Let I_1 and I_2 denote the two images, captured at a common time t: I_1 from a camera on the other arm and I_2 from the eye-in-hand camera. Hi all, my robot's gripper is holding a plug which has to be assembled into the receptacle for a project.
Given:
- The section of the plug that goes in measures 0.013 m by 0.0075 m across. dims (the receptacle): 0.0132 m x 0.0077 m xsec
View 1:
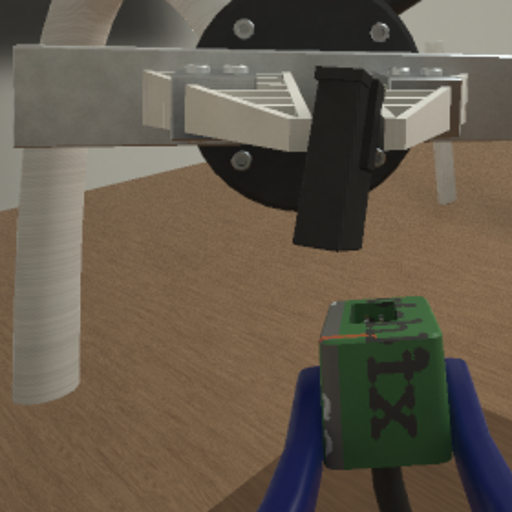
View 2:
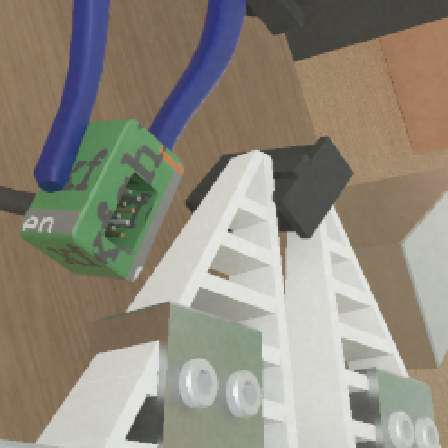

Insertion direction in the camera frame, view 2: [-0.77, 0.10, 0.63]
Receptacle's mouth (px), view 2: (131,213)
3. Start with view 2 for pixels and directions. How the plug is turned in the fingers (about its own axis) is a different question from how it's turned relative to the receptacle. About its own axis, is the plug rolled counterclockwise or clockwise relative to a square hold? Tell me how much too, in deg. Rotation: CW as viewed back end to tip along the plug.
Clockwise, 28°
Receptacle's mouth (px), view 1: (373,311)
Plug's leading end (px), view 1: (328,247)
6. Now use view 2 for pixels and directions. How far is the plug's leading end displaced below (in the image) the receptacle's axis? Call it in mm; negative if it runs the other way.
-4
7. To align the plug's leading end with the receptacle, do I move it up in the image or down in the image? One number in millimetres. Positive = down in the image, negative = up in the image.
4
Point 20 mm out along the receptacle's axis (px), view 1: (365,189)
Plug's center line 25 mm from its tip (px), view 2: (309,187)
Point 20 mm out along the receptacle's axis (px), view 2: (213,216)
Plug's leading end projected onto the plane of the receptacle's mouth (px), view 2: (170,191)
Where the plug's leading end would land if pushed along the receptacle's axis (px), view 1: (332,328)
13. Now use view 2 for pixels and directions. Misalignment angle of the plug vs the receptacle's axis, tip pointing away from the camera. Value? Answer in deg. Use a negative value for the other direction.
12
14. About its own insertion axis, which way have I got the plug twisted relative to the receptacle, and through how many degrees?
Clockwise, through 15 degrees.
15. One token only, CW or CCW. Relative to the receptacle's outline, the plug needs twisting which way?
CCW
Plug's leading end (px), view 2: (215,191)
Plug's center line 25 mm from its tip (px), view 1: (350,92)
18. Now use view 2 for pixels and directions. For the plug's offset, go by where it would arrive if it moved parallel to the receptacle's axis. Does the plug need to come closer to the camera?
Yes.
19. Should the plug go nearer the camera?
Yes
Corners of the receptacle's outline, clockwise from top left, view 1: (351,304), (394,301), (398,320), (348,323)
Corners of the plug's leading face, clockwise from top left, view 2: (223,152), (246,182), (206,232), (182,202)
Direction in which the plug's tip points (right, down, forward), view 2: [-0.62, 0.17, 0.77]
